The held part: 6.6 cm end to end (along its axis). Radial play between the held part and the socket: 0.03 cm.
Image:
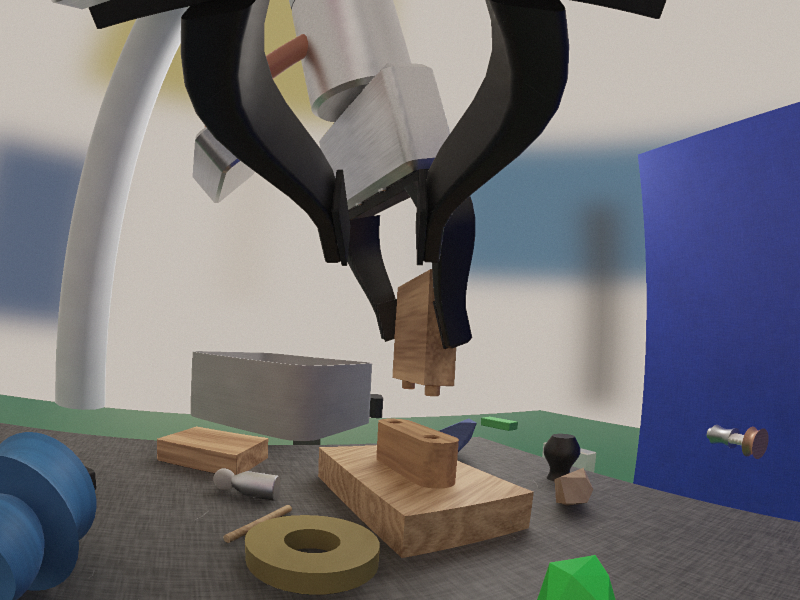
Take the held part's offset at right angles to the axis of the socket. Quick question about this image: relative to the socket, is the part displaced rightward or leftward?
It's displaced rightward.
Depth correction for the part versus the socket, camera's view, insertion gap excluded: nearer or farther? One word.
farther
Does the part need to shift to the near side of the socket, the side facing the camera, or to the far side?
far
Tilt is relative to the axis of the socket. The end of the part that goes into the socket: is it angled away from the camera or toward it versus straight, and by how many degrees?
Toward the camera, 2°
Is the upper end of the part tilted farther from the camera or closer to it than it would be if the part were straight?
farther
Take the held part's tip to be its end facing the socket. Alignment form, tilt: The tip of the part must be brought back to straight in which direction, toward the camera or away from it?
The tip must be brought back 2° away from the camera.
